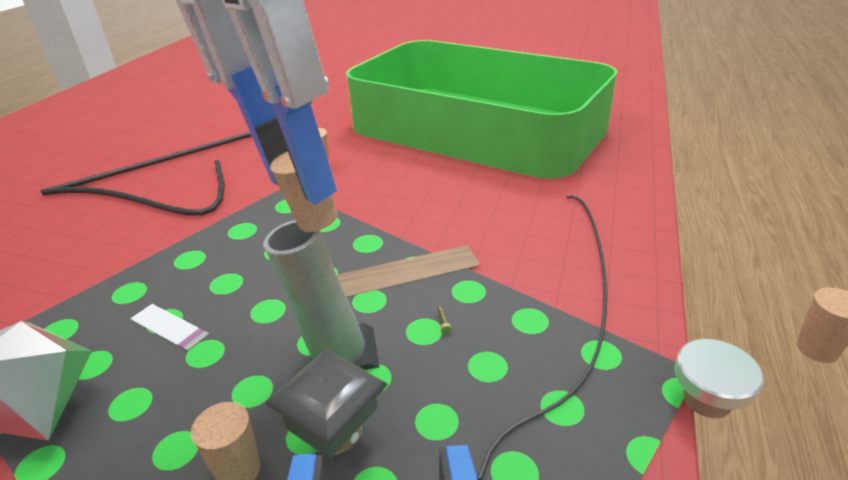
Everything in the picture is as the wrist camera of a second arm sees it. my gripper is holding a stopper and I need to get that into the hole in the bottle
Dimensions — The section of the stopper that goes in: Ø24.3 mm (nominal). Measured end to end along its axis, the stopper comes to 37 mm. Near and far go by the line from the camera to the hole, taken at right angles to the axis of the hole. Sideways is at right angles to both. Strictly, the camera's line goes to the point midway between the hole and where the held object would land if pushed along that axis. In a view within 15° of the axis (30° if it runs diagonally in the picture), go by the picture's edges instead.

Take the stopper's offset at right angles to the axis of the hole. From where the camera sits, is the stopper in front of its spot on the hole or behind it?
behind
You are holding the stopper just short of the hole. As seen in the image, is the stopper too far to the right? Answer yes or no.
Yes
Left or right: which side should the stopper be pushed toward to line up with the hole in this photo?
left
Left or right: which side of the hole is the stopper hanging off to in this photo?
right
